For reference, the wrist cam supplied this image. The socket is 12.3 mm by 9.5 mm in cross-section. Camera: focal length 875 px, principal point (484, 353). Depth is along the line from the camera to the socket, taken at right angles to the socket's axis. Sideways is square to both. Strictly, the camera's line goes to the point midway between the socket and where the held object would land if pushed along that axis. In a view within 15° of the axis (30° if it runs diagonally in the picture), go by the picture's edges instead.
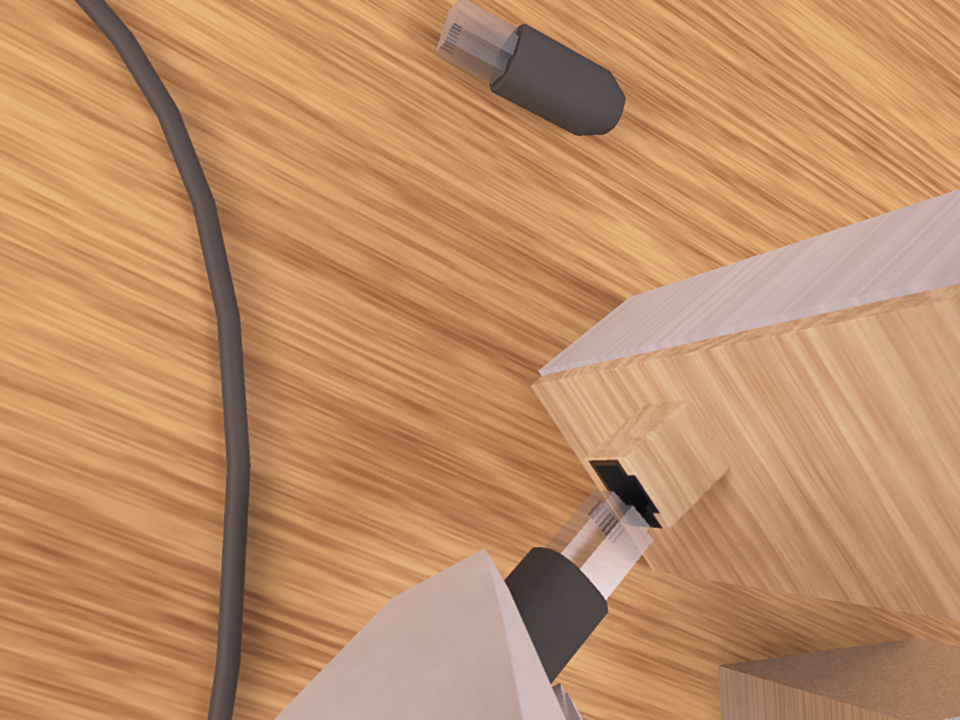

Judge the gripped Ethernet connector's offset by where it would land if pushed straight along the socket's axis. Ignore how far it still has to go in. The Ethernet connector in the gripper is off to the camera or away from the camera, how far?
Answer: Away from the camera, 1.8 mm.
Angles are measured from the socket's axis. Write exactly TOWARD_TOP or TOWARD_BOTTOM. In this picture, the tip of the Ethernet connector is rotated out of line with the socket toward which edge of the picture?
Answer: TOWARD_TOP
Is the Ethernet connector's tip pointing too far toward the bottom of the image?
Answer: No
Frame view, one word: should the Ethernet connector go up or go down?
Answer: up
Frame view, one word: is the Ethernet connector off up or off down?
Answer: down
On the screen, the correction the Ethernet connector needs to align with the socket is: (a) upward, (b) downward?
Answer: (a) upward
